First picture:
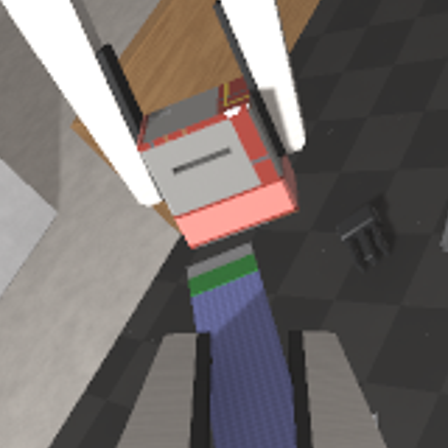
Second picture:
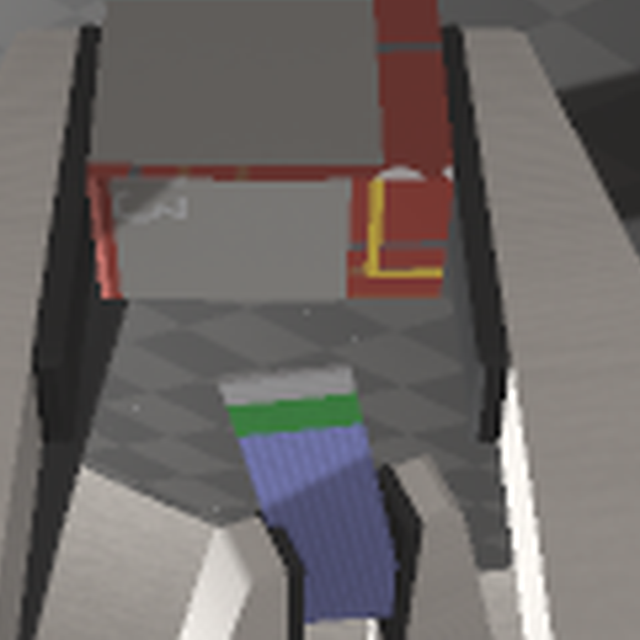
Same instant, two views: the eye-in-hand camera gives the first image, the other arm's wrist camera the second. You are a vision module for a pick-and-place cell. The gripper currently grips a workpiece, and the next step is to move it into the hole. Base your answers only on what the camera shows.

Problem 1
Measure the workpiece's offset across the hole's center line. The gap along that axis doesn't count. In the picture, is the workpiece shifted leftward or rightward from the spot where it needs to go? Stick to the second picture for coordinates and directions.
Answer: It's shifted rightward.
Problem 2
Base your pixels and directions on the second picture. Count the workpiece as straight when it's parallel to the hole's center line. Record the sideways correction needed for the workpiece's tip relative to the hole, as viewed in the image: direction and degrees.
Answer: Right, 9°
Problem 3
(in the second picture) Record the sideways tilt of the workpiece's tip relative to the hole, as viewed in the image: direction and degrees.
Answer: Left, 9°
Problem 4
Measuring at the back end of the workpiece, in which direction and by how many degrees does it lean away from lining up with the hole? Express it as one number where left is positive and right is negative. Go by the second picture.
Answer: -9°
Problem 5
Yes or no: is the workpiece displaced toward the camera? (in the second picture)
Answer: No
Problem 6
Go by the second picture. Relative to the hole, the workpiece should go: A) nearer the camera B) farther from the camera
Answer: A
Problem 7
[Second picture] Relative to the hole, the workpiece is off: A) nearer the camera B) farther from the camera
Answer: B
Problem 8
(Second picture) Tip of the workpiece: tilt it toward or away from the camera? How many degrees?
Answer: Toward, 2°
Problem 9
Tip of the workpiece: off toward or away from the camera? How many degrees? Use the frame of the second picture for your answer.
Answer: Away, 2°
